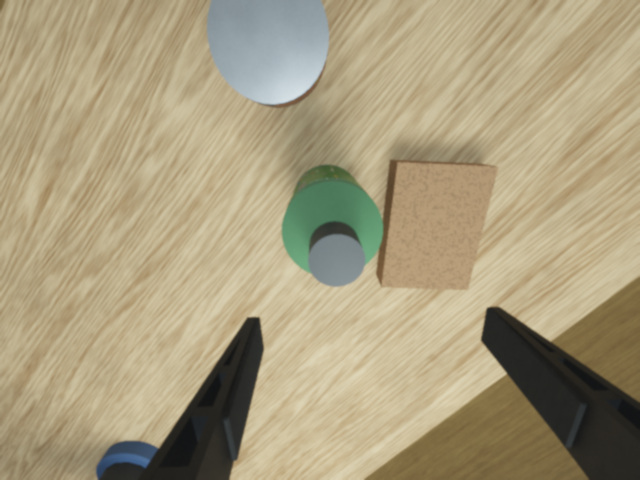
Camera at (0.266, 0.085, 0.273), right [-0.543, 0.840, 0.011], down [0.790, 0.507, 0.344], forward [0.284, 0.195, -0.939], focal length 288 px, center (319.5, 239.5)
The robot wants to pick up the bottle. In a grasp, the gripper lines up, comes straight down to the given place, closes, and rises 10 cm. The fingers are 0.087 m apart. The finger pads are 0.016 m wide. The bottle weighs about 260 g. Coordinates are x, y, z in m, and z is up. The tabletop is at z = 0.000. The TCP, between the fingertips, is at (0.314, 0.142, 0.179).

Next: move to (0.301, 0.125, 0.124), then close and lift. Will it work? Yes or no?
Yes

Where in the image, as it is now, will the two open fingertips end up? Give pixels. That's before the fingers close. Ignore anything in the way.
(264, 237) and (422, 231)
